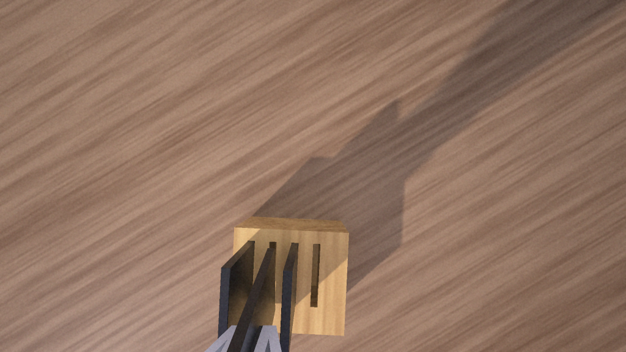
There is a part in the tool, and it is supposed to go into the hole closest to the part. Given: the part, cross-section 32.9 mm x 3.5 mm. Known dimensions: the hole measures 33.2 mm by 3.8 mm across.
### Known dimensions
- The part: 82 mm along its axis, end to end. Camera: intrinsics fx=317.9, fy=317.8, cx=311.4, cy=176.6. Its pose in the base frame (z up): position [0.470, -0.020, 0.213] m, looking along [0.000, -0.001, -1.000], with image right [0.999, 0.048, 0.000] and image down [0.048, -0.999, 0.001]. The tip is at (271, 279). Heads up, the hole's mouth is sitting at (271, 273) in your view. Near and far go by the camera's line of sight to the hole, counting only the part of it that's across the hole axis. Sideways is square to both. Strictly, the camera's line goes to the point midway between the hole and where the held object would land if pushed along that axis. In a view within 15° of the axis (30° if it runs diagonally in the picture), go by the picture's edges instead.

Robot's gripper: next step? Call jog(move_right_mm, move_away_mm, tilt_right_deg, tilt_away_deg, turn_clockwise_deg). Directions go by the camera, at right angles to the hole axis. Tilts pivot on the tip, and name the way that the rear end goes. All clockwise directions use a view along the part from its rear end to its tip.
jog(-1.1, -1.4, -3, -5, 3)
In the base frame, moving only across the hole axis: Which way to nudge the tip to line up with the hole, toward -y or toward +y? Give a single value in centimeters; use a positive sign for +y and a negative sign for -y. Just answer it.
0.17
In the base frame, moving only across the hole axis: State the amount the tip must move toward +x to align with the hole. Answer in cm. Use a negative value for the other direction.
-0.06
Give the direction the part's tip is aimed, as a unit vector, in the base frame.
[-0.01, 0.10, -0.99]
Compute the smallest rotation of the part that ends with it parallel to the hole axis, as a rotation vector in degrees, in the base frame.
[-6, -1, 0]
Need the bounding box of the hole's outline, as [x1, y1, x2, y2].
[266, 241, 276, 305]
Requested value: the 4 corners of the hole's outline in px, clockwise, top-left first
(269, 241), (276, 241), (273, 305), (266, 304)
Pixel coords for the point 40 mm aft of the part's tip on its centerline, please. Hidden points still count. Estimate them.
(259, 323)
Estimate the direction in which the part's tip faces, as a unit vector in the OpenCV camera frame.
[-0.01, -0.11, 0.99]
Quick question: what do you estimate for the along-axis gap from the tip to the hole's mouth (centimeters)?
0.44 cm
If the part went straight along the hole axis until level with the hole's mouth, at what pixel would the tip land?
(272, 276)
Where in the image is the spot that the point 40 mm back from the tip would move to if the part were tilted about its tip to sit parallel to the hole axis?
(258, 312)
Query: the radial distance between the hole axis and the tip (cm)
0.18 cm
